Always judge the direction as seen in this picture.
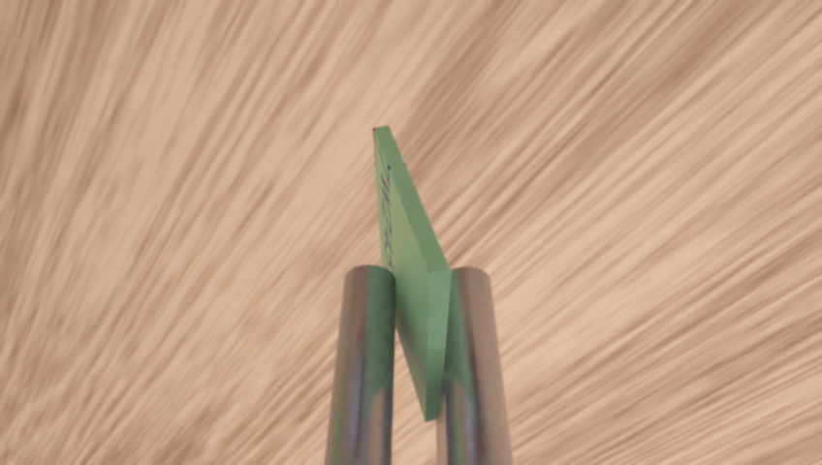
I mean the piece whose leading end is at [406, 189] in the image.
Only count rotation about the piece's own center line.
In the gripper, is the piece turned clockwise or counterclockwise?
counterclockwise
